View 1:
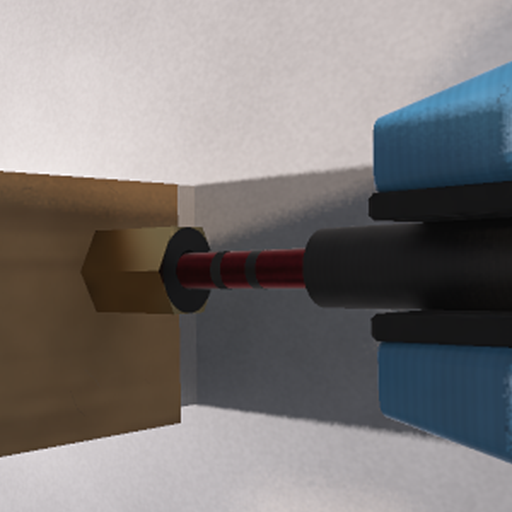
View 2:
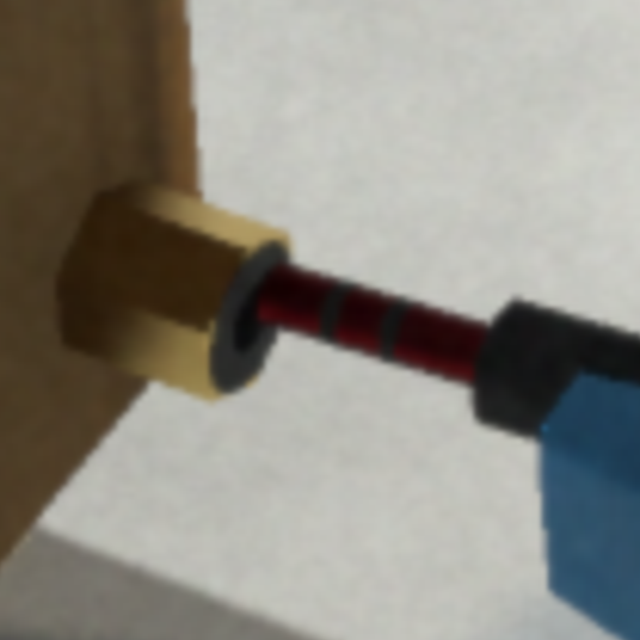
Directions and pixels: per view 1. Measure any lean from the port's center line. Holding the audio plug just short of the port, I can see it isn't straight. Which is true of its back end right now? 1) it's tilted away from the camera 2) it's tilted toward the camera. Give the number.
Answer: 2
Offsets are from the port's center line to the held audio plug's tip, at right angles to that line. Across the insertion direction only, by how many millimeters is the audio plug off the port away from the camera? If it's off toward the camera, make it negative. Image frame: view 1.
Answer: -3 mm
